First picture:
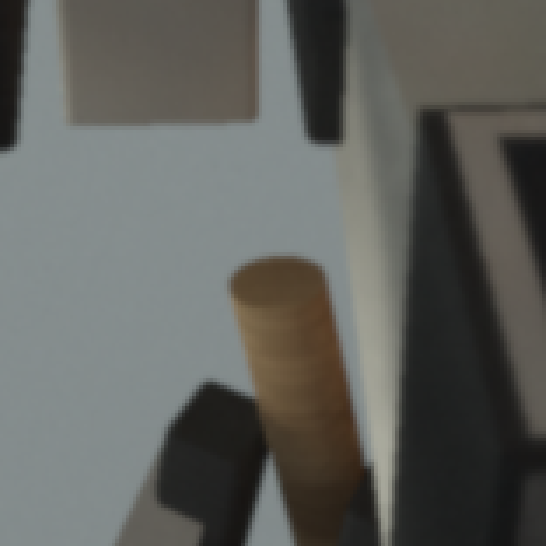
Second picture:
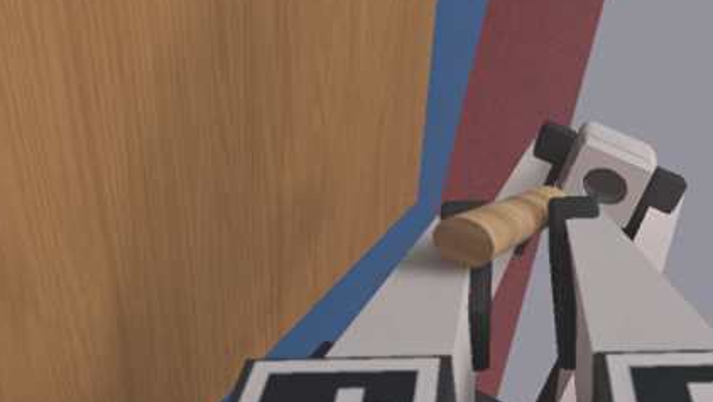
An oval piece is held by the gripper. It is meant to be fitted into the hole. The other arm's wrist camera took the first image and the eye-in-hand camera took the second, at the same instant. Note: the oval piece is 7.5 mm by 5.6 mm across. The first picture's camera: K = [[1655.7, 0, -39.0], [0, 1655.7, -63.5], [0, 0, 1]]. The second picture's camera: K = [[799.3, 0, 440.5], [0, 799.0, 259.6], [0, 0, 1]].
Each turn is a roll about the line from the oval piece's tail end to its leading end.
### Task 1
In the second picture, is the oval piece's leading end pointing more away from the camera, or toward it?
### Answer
Away

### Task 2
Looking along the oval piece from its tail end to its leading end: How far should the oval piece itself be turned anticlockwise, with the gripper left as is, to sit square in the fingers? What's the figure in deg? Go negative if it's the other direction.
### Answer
+20
